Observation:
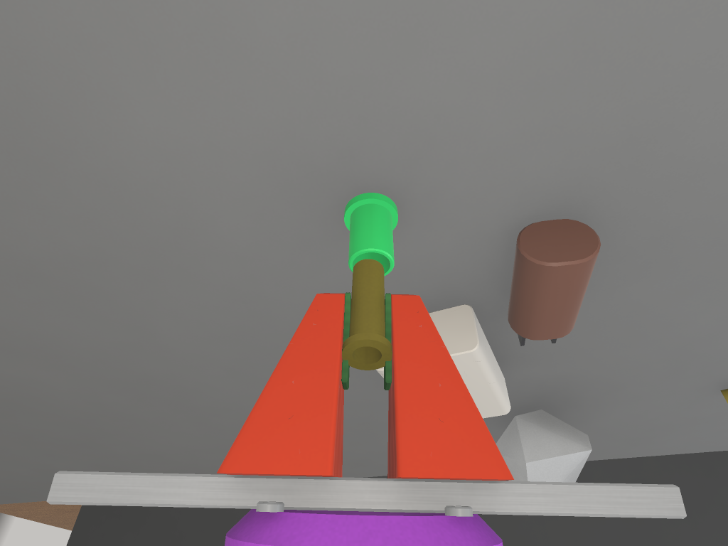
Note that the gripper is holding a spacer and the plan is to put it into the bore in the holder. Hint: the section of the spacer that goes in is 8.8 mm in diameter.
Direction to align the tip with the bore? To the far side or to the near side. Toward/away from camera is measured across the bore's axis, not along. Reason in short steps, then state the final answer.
Tip at [368, 270], bore at [371, 265]
Gap along the axis ≈ 6.2 mm
Pushed straight in, it lands at [368, 254]
Its miss has a component of 10.8 px to the near side
Scale that way ≈ 2.25 px/mm
Offset = 10.8 / 2.25 = 4.8 mm
So: Far side
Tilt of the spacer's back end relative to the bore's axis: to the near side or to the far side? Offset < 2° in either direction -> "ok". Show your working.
If it were straight, the spacer would be seen about 49° from end-on
It's seen about 42° from end-on
Its back end leans 49 - 42 = 7° to the near side, so its tip points to the far side
So: Near side
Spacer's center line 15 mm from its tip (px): [367, 309]
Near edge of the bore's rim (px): [371, 252]
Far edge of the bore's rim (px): [371, 277]
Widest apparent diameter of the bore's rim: 38 px
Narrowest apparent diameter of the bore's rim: 25 px
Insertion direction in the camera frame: [0.01, -0.76, 0.65]
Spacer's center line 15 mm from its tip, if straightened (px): [368, 314]
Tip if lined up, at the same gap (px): [371, 281]
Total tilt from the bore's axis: 7°
